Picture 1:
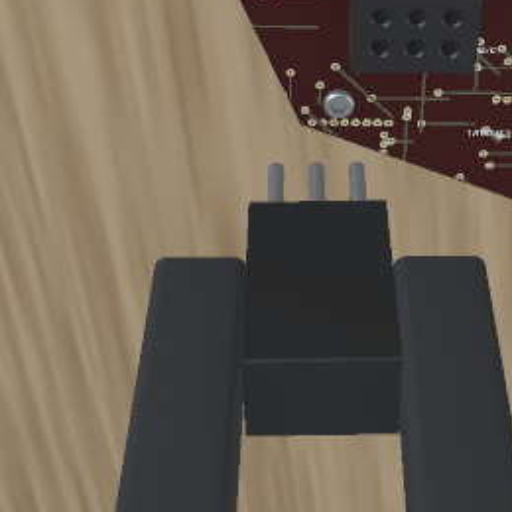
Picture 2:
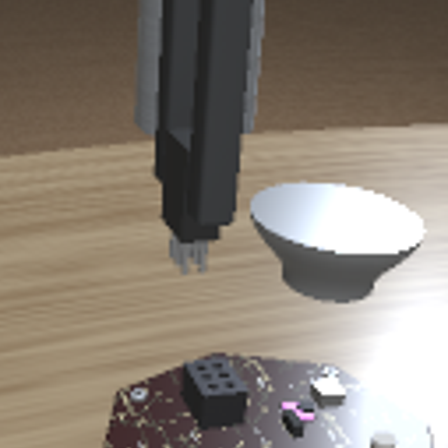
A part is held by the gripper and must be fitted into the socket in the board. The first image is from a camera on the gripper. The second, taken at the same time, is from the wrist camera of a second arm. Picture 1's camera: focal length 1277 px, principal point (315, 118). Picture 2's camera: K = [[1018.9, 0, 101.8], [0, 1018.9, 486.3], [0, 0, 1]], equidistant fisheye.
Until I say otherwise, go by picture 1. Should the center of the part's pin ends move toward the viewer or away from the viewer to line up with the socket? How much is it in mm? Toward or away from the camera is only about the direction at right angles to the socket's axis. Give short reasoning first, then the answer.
Picture 1: tip at (316, 184), socket at (415, 33)
Picture 2: tip at (187, 264), socket at (215, 376)
Let g be the gap along the axis, d the offset away from picture 1's camera, and s the offset to the right in picture 1
s ≈ -14.9 mm
In picture 1 it looks 17.1 mm out along the axis: 0.5 g + 0.86 d + 0.07 s = 17.1
In picture 2 it looks 30.3 mm out along the axis: 0.85 g - 0.26 d - 0.46 s = 30.3
Solving: g = 28.9 mm, d = 4.3 mm
=> 4.3 mm toward
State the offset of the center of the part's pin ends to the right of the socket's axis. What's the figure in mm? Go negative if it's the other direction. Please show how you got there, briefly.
Tip at (316, 184), socket at (415, 33)
Gap along the axis ≈ 28.9 mm
Pushed straight in, it lands at (314, 67)
Its miss has a component of 102.8 px to the left
Scale that way ≈ 6.89 px/mm
Offset = 102.8 / 6.89 = 14.9 mm
=> -14.9
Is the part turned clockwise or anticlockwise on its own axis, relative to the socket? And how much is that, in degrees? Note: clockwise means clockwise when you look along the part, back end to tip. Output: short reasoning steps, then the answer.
Across its tip, its midline runs from (271, 184) to (361, 183)
Matched to the socket, that would run from (271, 184) to (361, 184)
So it's rolled about 1° anticlockwise
=> 1 deg anticlockwise
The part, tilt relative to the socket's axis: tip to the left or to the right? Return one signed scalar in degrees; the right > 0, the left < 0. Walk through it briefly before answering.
Tip at (316, 184)
30 mm back along its center line: (320, 349)
If it were straight, that would be at (318, 349)
The difference has a component of 2.4 px to the right
At about 9.25 px/mm, that's 2.4 / 9.25 = 0.3 mm
Its back end leans asin(0.3 / 30) = 1° that way, so its tip points to the left
=> -1
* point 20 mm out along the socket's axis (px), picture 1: (426, 109)
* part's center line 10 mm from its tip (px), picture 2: (189, 231)
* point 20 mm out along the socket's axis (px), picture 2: (221, 314)
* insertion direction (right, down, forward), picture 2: [-0.03, 0.78, 0.63]
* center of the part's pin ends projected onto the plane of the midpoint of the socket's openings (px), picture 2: (180, 352)
